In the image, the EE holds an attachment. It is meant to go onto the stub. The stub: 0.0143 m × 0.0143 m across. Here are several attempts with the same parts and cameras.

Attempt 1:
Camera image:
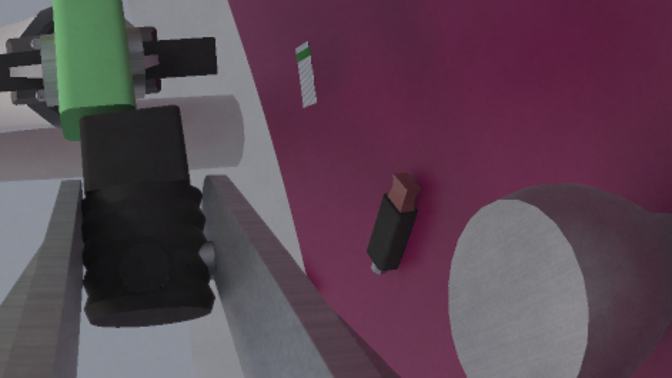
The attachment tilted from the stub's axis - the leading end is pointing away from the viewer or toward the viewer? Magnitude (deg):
0°
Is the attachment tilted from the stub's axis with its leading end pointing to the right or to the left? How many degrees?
0°
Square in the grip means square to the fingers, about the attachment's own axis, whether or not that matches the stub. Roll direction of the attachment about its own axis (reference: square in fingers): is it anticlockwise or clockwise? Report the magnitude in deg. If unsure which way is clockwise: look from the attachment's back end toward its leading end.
Anticlockwise, 6°
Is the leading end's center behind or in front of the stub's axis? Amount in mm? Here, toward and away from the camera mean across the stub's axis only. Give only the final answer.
Behind, 2.0 mm
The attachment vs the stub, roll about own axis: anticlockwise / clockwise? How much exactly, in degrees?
Anticlockwise, 6°
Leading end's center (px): (132, 131)
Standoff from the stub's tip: 1.4 mm

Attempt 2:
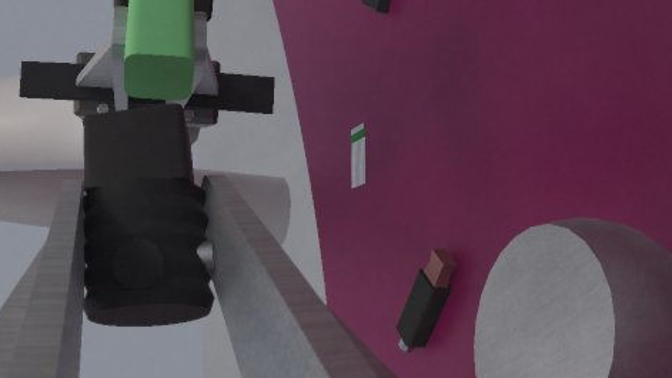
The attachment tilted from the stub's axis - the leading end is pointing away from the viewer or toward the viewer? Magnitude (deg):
Toward, 6°
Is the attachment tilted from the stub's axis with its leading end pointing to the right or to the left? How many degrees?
Left, 7°
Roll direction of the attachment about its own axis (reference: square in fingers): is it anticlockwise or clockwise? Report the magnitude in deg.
Anticlockwise, 11°
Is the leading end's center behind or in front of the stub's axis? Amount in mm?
0.0 mm
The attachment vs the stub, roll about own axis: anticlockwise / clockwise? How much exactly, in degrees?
Anticlockwise, 11°
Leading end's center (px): (139, 131)
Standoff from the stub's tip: 13.7 mm

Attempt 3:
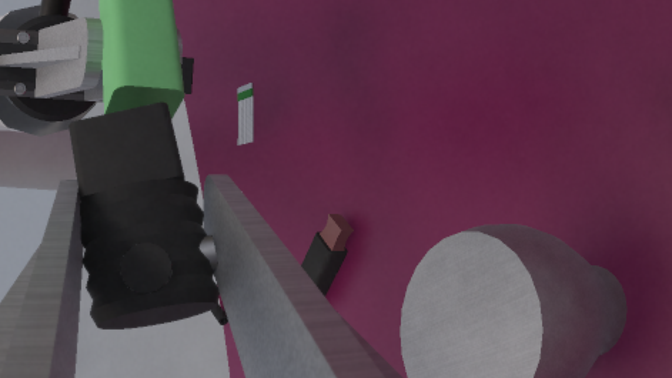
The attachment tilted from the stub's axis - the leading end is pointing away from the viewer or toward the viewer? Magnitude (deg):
Toward, 2°
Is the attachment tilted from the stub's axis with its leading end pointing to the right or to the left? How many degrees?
Left, 7°
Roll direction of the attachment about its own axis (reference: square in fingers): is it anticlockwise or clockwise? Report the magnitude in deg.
Anticlockwise, 8°
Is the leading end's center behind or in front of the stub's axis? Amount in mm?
In front, 1.6 mm
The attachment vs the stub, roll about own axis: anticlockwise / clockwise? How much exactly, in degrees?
Anticlockwise, 20°
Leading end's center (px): (123, 132)
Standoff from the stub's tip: 6.5 mm

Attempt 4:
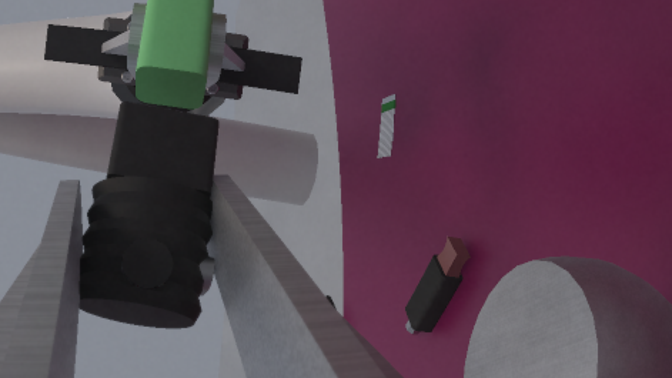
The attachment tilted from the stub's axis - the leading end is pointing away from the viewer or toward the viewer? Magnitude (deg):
0°
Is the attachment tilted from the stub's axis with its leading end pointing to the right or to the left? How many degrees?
0°
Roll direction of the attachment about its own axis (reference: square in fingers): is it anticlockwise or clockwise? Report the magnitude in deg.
Clockwise, 4°
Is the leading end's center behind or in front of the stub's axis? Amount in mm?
In front, 1.8 mm
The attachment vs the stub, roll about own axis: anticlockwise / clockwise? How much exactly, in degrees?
Clockwise, 5°
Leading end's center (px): (164, 131)
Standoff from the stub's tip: 11.1 mm

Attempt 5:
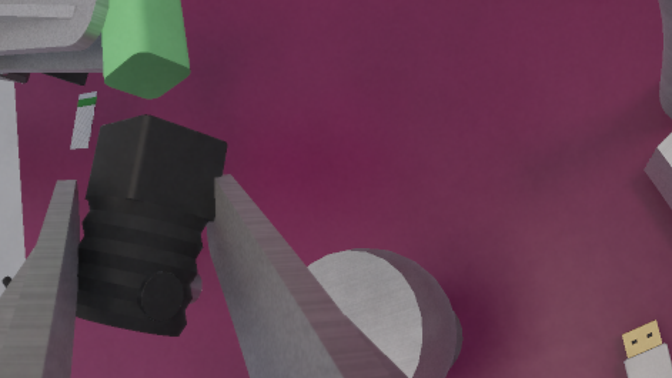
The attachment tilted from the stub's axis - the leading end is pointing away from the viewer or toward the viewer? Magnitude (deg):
Toward, 14°
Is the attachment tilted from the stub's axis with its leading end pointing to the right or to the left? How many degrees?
Right, 15°
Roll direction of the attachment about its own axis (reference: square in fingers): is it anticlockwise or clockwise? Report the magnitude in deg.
Clockwise, 28°
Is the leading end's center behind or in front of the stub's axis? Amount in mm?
In front, 3.4 mm
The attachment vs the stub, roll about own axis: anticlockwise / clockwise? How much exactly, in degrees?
Anticlockwise, 6°
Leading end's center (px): (162, 133)
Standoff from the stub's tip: 15.2 mm

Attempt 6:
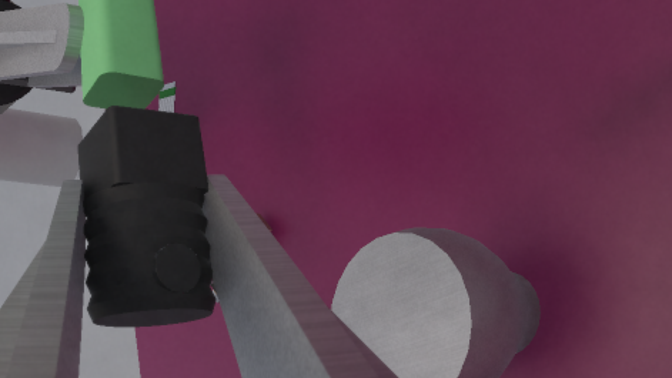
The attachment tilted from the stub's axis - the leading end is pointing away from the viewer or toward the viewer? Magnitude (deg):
Toward, 2°
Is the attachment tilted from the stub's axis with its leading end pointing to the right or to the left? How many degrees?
Left, 1°
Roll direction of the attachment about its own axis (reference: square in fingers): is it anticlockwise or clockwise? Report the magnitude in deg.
Clockwise, 22°
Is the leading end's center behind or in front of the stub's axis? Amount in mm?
In front, 4.4 mm
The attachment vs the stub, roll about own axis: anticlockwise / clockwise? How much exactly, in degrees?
0°
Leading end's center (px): (136, 131)
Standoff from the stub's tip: 11.3 mm

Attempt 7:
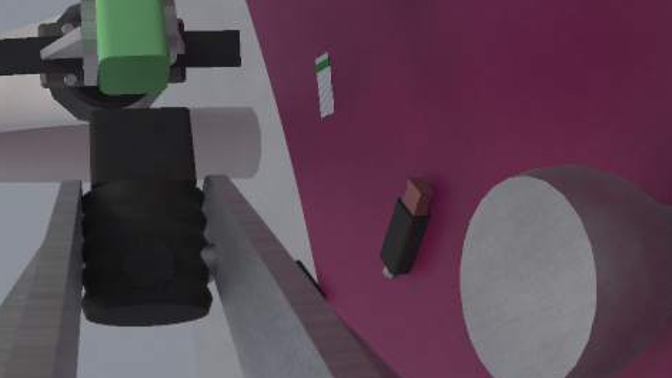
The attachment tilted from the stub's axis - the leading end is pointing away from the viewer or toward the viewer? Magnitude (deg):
0°
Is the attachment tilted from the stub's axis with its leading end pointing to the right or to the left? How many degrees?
0°
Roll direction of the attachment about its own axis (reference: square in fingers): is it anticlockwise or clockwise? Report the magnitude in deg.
0°
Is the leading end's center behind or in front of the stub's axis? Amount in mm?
0.0 mm
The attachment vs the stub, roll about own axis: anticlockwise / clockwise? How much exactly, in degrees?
0°
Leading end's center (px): (138, 131)
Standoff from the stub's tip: 12.9 mm
